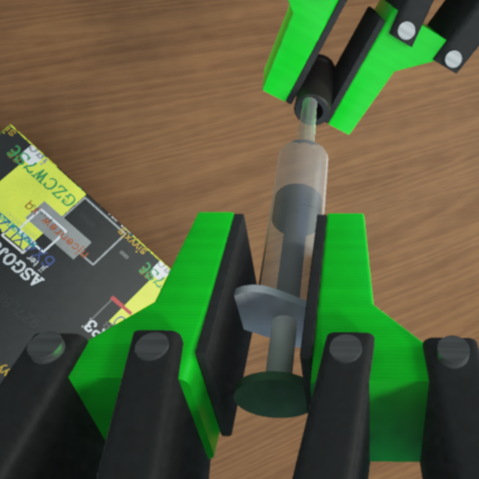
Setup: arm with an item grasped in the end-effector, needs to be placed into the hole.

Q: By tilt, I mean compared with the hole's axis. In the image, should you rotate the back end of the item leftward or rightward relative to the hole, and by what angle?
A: Leftward, 2°
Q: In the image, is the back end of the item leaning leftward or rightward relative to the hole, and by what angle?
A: Rightward, 2°
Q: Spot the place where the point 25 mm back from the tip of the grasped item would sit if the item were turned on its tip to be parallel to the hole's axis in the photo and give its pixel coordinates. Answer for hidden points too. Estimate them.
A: [299, 159]
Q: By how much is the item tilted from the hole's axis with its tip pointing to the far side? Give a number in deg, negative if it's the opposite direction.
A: -5
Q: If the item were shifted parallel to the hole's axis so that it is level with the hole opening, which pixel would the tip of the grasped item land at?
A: [310, 97]
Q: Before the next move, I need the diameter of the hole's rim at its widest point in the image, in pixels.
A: 23 px
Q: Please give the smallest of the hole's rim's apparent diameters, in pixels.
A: 19 px
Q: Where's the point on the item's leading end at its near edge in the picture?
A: [310, 97]
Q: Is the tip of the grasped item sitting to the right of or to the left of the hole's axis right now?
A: left
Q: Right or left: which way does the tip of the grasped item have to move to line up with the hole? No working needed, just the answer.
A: right
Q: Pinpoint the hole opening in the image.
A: [311, 110]
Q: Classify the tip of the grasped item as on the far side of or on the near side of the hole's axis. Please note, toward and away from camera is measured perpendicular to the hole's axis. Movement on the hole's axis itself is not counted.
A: near side
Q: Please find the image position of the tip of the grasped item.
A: [309, 102]
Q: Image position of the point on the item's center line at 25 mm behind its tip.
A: [302, 168]
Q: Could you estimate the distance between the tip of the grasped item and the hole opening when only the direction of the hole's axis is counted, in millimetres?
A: 2 mm
